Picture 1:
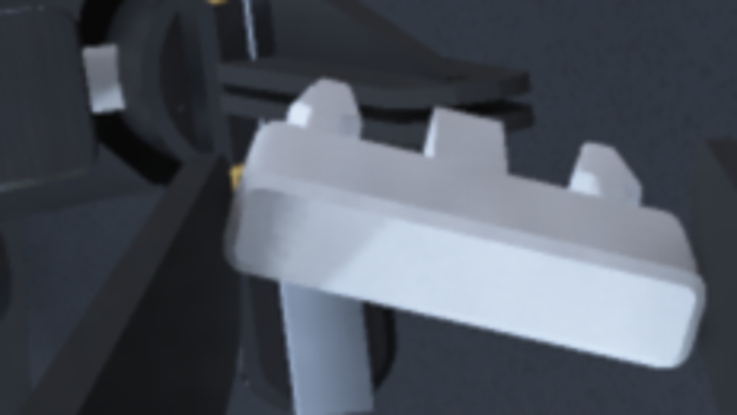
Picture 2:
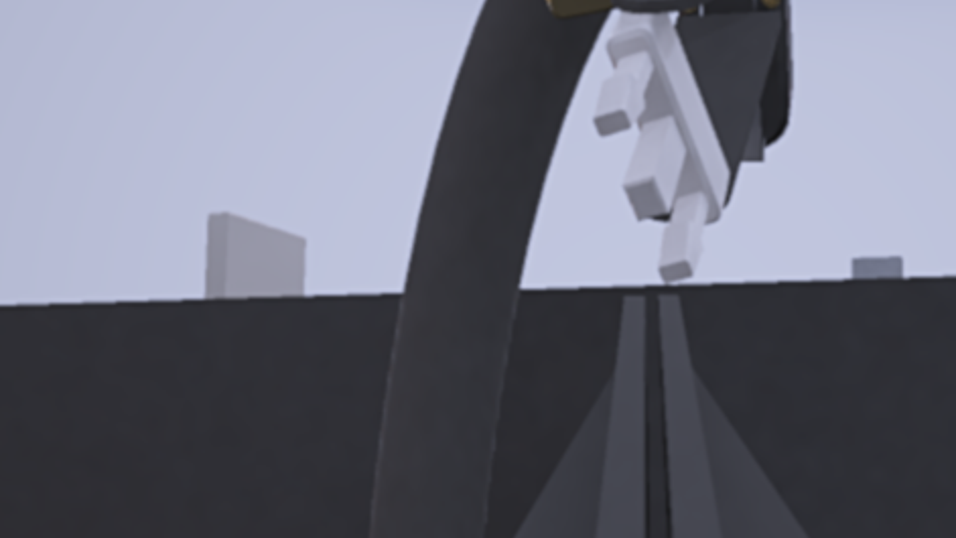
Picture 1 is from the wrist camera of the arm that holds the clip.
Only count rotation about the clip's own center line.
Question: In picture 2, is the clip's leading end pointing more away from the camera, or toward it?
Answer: Toward
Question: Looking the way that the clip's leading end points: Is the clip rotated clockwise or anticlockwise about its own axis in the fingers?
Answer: Clockwise
